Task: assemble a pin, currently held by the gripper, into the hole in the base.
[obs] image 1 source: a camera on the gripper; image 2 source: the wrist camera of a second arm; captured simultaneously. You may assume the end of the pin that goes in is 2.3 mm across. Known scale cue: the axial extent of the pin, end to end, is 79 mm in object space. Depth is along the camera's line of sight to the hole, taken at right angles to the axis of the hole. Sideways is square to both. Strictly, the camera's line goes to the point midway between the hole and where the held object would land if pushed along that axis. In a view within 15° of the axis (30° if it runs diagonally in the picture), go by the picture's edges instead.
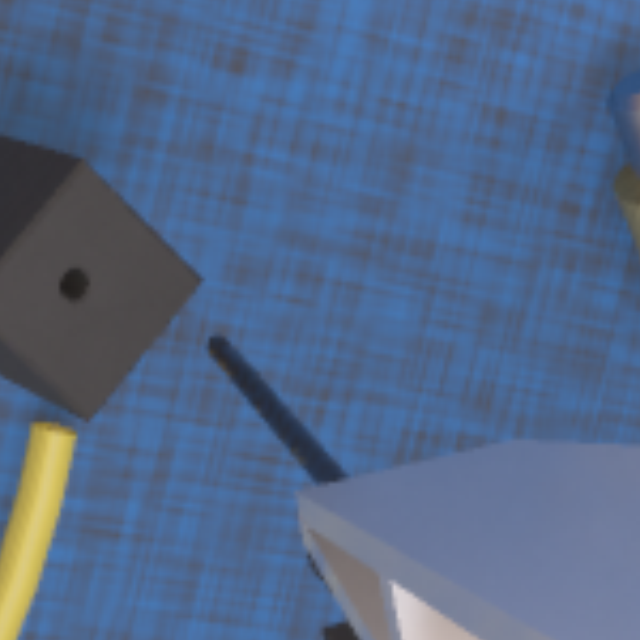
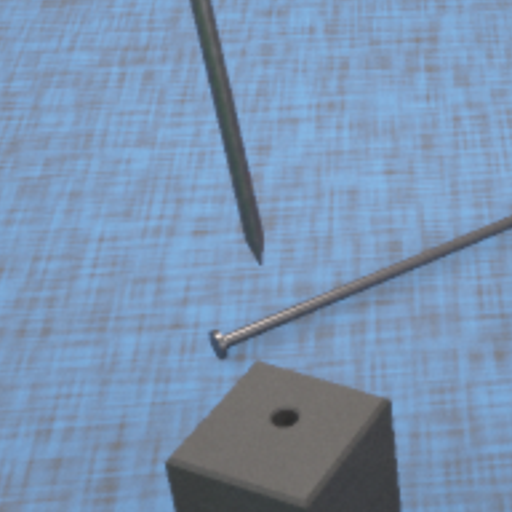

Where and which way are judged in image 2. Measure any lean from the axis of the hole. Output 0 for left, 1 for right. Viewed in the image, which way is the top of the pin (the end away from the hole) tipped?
0
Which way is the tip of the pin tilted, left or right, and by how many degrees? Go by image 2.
Right, 4 degrees
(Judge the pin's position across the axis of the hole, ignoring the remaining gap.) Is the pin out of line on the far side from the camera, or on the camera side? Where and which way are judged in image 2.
On the camera side, 1.2 mm.
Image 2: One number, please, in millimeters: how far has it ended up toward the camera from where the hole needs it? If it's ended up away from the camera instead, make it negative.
+1.2 mm
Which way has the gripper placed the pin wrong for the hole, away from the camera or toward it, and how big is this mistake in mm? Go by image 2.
Toward the camera, 1.2 mm.
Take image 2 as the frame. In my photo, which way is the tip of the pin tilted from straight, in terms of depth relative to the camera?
Toward the camera
